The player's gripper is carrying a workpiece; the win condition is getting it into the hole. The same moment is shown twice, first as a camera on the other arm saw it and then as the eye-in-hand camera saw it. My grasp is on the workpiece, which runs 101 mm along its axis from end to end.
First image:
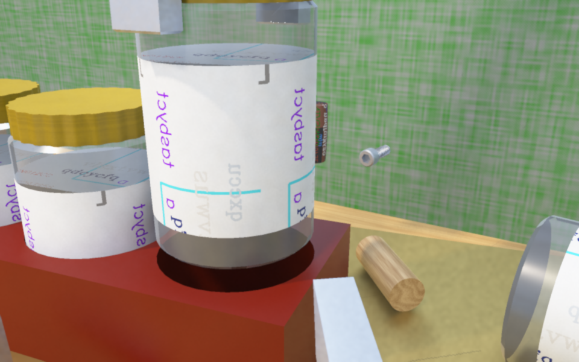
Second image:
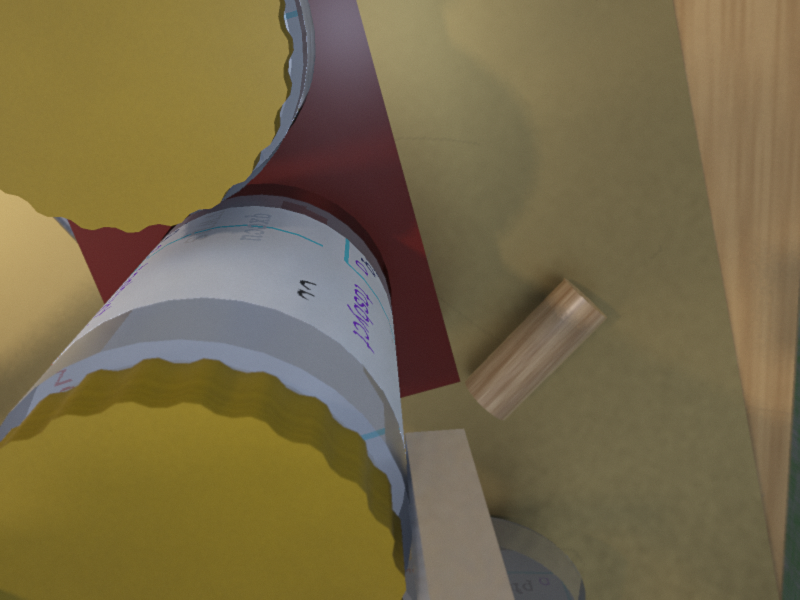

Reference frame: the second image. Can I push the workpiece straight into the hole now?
Yes. It's lined up and straight, so push it straight in.
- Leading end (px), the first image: [236, 231]
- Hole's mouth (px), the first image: [236, 250]
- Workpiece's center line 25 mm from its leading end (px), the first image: [233, 173]
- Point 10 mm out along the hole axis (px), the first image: [235, 228]
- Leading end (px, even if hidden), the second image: [267, 314]
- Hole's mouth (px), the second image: [270, 303]
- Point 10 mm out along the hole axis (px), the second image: [266, 317]
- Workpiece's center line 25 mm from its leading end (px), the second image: [254, 356]
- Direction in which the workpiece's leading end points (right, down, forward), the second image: [-0.03, -0.34, 0.94]
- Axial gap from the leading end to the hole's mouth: 8.4 mm
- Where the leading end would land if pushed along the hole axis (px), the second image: [270, 303]
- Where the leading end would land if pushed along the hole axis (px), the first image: [236, 250]
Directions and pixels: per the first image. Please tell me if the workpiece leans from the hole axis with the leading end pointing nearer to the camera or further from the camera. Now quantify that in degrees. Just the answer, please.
1.1° further
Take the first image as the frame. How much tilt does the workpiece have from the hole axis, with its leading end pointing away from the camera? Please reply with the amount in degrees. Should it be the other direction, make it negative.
+1.1
